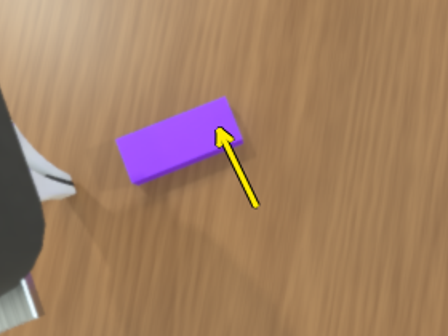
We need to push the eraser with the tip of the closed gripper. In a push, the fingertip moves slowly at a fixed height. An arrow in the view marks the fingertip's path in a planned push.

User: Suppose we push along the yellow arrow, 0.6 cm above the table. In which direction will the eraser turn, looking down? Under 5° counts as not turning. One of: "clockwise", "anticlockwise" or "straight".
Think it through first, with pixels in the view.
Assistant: The push goes from (255, 205) to (219, 130).
In the view, it goes mostly up.
The center of mass is at (181, 141).
The push's line passes right of the center of mass.
Pushing up, right of the center of mass, turns it counterclockwise.
Answer: anticlockwise
